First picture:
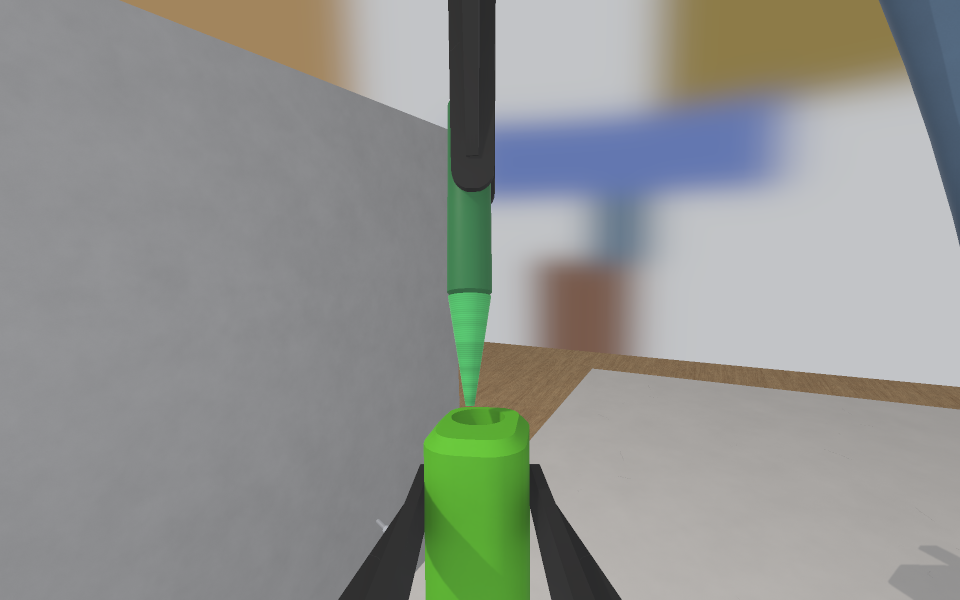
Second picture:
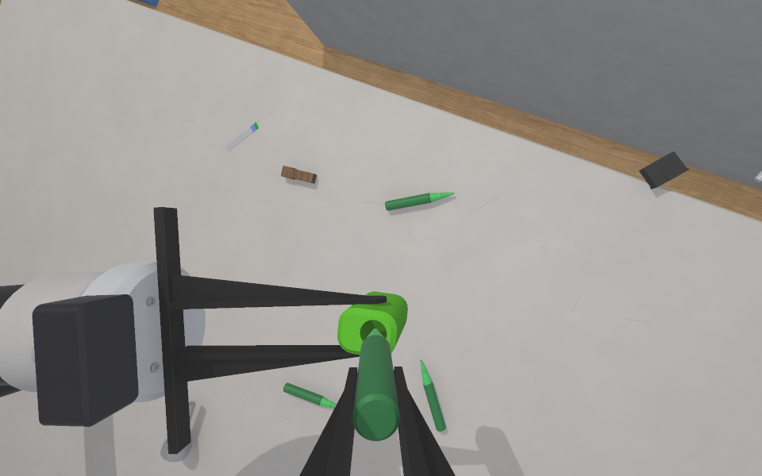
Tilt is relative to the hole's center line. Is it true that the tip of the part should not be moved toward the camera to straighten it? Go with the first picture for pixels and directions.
Yes
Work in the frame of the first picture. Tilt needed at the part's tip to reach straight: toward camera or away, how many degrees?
Away, 12°
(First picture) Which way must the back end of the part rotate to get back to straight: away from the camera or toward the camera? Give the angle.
Toward the camera, 12°
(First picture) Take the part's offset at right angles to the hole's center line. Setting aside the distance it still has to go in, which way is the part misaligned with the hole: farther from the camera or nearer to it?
Farther
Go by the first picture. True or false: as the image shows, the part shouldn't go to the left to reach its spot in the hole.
True
